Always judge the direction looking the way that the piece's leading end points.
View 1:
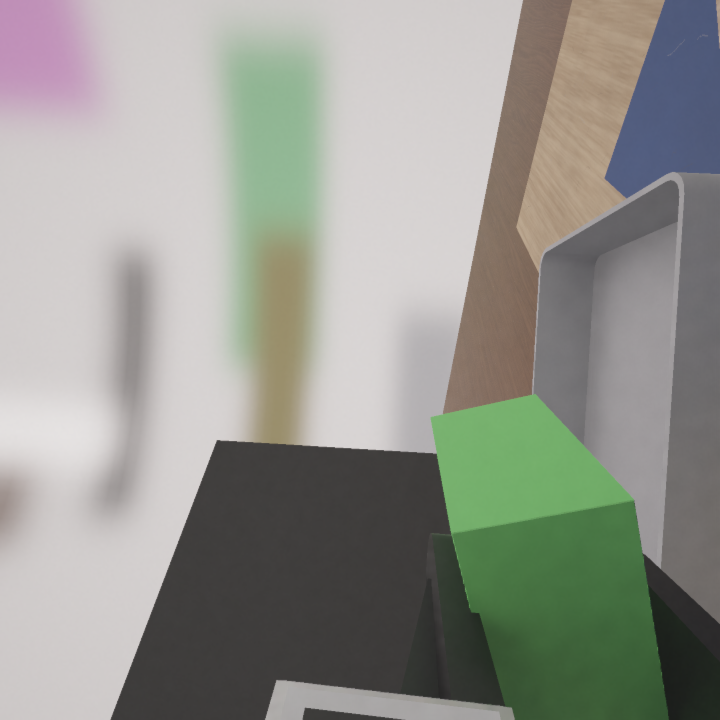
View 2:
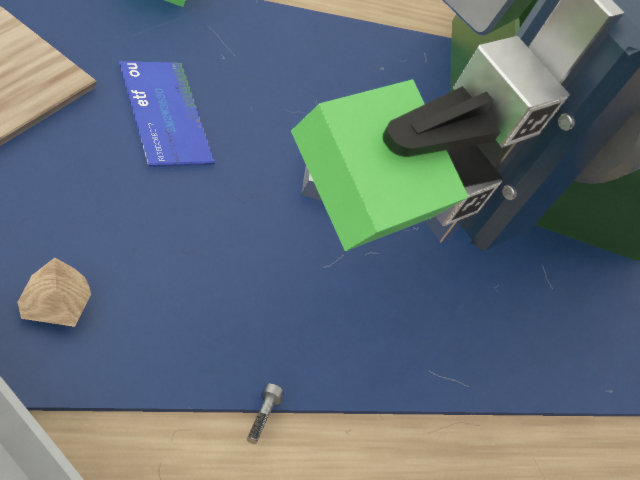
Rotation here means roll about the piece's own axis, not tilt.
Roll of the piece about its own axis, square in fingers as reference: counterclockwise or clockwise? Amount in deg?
counterclockwise, 18°

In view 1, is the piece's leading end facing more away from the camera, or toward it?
away
